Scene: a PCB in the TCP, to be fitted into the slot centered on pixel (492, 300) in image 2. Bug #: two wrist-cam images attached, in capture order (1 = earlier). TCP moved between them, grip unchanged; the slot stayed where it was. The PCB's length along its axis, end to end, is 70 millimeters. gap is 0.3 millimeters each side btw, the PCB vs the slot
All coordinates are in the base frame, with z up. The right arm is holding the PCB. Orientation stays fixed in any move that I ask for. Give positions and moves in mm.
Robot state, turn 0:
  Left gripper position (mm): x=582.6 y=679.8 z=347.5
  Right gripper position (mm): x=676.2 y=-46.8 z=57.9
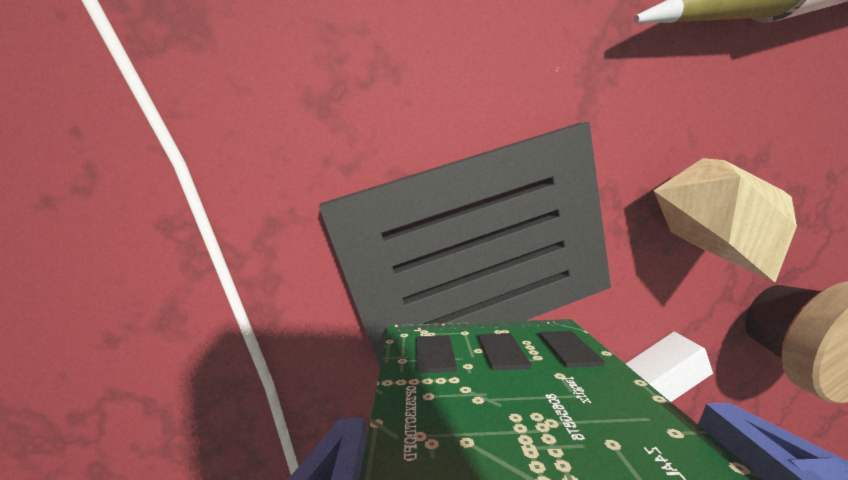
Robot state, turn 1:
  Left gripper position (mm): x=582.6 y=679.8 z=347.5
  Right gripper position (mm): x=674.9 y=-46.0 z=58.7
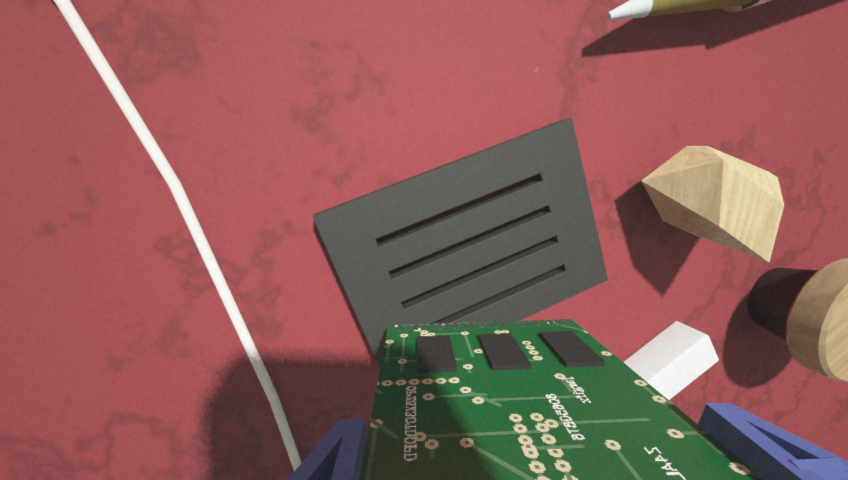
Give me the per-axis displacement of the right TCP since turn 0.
x=-1.3 y=0.8 z=0.8
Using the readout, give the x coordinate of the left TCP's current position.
582.6 mm
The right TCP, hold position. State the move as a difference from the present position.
x=0.0 y=0.0 z=0.0
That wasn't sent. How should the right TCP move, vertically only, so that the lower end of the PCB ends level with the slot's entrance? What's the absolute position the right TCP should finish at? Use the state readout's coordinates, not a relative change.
x=674.9 y=-46.0 z=50.3
